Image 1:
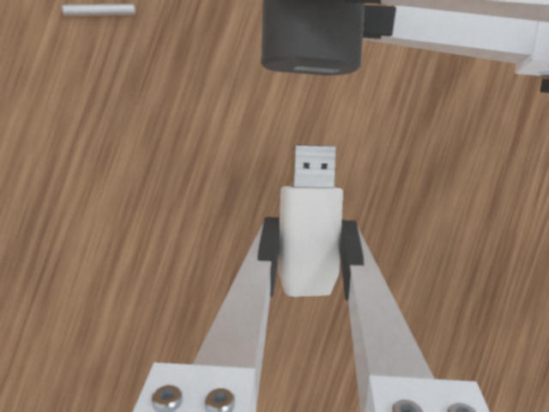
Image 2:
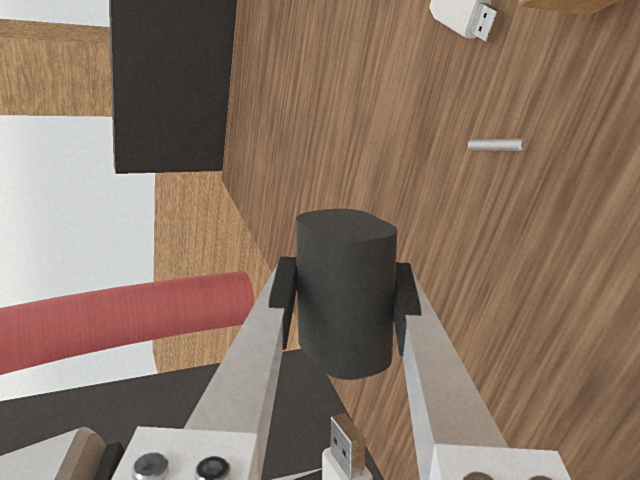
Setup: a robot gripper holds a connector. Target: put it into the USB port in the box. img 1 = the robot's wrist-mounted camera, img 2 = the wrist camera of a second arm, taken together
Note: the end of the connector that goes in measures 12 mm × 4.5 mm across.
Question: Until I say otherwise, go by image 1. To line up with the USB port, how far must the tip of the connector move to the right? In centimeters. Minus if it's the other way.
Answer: 0.0
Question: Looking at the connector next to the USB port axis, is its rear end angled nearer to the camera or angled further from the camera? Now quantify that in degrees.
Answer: 0°
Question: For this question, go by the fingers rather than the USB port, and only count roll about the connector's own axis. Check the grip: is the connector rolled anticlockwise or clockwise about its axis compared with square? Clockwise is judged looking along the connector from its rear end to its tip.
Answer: Clockwise
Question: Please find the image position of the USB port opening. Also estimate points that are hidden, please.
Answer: (316, 69)
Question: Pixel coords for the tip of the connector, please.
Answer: (313, 145)
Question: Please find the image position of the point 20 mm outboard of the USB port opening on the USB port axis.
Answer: (313, 141)
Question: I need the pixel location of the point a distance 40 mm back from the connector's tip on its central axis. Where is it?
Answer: (307, 282)
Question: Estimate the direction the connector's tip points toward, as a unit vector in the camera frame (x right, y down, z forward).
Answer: [0.03, -0.99, -0.10]
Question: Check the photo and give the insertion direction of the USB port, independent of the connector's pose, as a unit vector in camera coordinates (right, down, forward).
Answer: [0.04, -0.99, -0.10]
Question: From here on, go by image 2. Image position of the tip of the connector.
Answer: (347, 426)
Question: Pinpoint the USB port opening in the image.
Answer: (348, 356)
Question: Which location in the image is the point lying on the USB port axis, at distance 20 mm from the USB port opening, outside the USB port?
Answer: (347, 422)
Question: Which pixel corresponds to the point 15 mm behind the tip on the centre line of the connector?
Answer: (346, 473)
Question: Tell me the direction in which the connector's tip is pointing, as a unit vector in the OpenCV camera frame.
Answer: [0.00, -0.95, -0.31]
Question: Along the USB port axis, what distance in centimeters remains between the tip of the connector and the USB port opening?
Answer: 2.1 cm
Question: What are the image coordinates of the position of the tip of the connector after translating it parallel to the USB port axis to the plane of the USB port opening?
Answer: (348, 356)
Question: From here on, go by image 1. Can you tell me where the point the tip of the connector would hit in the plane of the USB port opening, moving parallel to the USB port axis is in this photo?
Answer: (317, 69)
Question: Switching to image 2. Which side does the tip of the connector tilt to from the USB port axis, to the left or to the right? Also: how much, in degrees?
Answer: 0°
